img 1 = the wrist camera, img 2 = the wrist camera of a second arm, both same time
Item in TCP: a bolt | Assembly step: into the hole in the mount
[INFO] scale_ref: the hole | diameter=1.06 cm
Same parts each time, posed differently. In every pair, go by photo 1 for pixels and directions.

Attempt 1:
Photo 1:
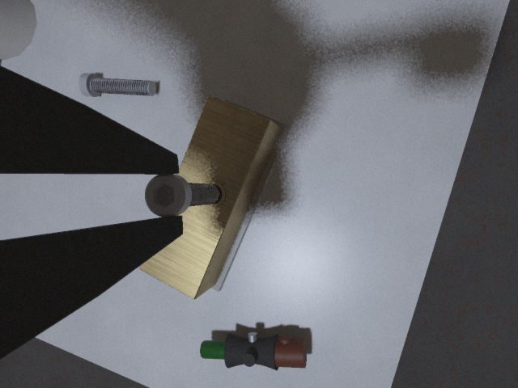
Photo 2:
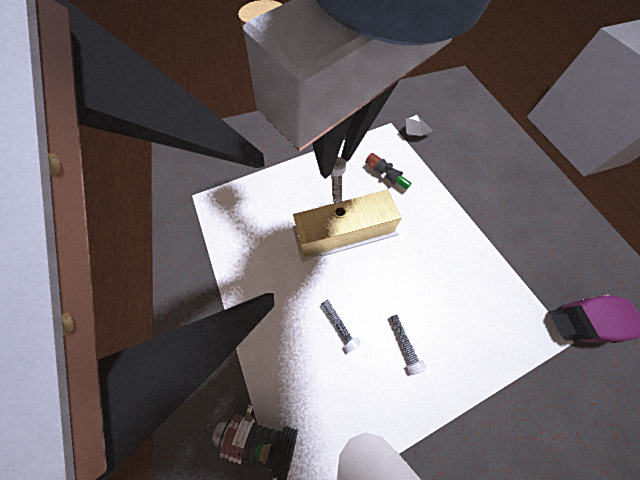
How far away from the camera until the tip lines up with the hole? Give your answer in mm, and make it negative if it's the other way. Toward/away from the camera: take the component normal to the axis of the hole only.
5

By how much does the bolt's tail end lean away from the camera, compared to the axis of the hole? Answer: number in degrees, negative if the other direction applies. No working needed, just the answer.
-3

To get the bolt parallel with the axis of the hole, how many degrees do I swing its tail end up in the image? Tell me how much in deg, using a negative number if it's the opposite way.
-1
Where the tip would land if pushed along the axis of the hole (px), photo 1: (221, 193)
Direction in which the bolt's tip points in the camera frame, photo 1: [0.18, -0.01, 0.98]

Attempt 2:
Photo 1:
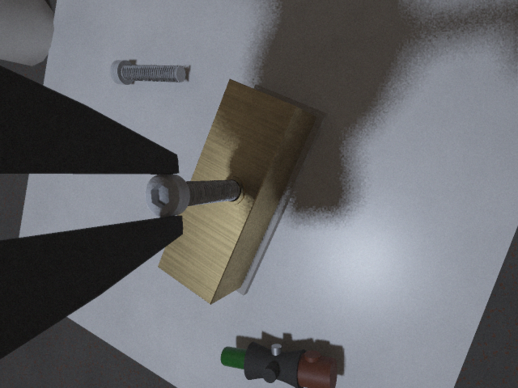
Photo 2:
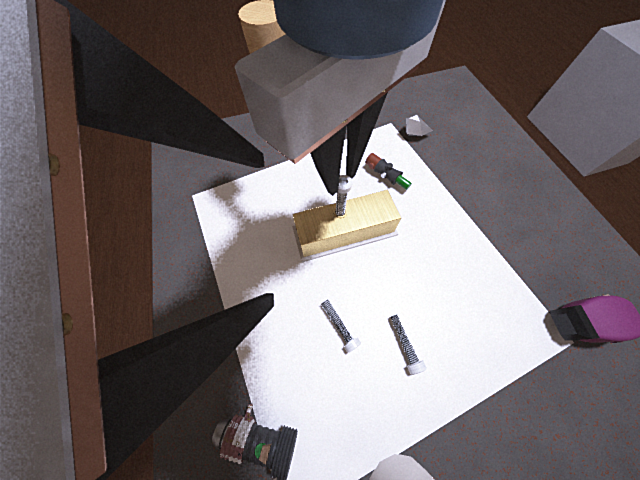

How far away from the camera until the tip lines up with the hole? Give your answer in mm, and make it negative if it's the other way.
0

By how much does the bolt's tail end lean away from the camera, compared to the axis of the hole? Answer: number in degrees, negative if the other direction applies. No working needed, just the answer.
0

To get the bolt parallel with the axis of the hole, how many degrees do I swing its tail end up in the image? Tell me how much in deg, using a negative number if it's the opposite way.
0
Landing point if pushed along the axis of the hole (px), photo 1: (231, 190)
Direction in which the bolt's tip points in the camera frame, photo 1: [0.42, -0.05, 0.90]

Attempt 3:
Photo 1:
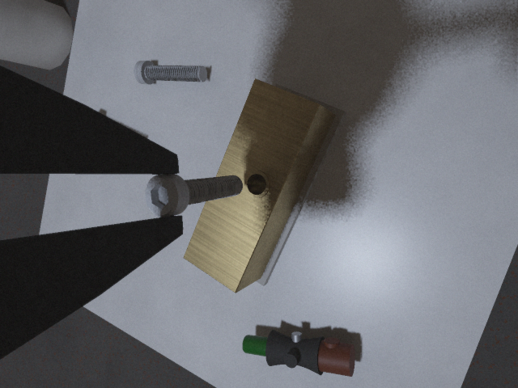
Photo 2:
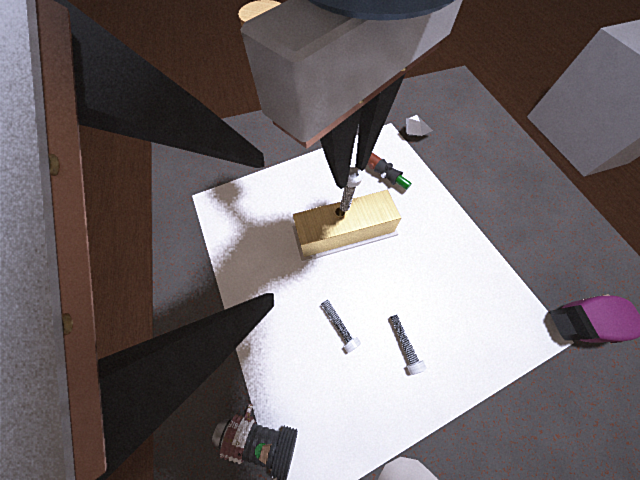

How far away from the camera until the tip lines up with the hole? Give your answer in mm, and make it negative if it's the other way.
-5

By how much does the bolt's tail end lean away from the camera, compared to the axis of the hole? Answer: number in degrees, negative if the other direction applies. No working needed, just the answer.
3

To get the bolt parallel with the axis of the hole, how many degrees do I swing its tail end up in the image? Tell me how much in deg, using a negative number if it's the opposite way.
3
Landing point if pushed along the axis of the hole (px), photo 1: (247, 184)
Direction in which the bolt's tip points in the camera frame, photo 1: [0.46, -0.10, 0.88]

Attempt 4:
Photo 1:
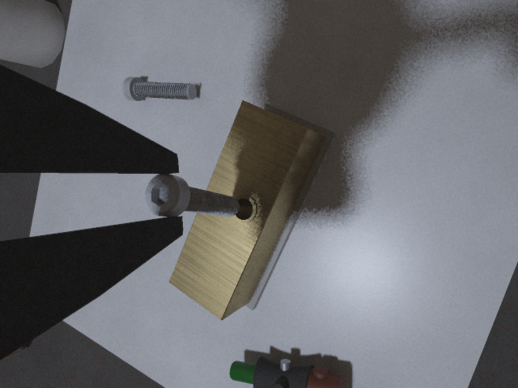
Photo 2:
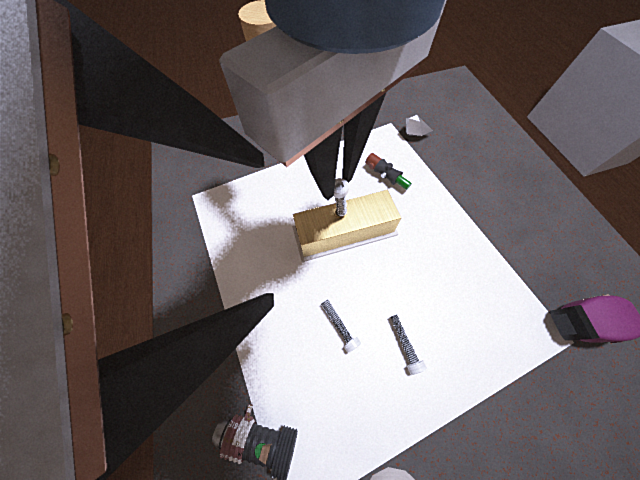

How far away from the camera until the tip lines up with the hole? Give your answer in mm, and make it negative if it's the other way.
-3

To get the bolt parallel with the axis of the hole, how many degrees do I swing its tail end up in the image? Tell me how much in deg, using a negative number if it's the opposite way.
-8
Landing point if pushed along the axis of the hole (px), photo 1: (236, 205)
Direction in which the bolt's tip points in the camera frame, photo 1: [0.42, 0.12, 0.90]
